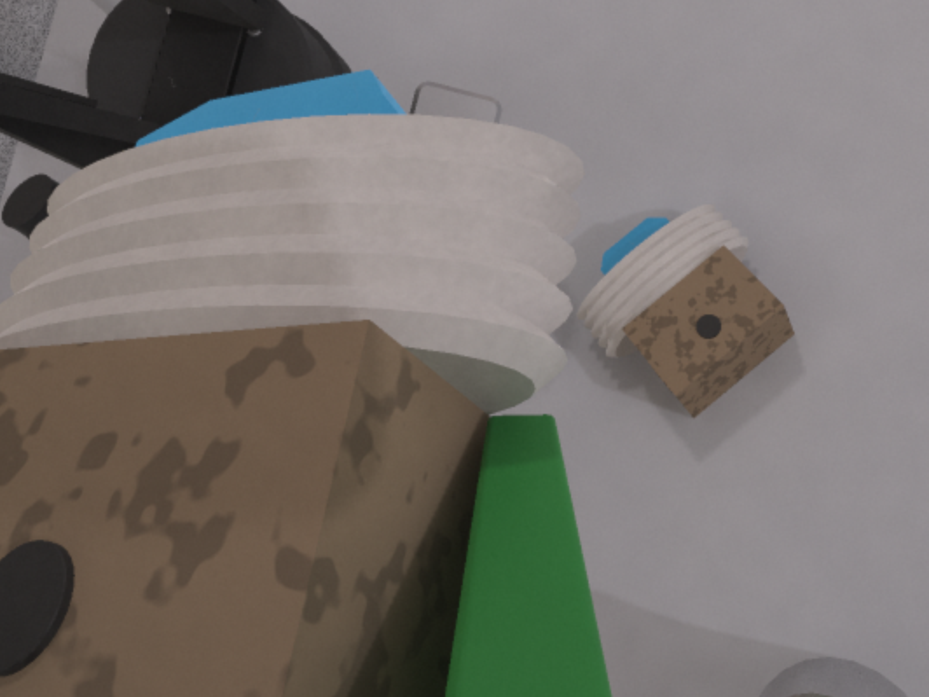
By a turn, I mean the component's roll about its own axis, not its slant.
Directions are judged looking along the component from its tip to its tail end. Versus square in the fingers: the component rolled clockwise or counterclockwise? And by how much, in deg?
18.7° clockwise
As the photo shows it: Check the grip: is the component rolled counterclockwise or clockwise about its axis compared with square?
Counterclockwise
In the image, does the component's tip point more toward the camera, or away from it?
Away
